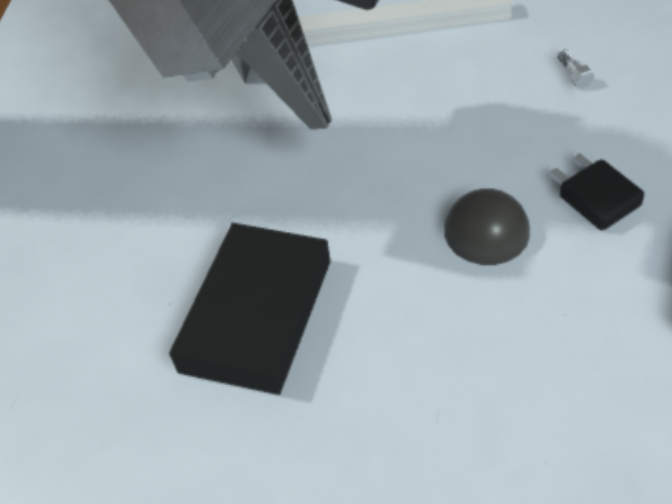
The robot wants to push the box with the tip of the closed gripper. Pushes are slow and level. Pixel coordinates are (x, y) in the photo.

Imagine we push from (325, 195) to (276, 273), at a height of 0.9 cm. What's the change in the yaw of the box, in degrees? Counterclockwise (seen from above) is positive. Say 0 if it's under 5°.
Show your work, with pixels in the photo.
In the photo, it goes mostly down.
The center of mass is at (254, 304).
The push's line passes through the center of mass.
Pushing down, through the center of mass, slides it with almost no turn.
Answer: 0
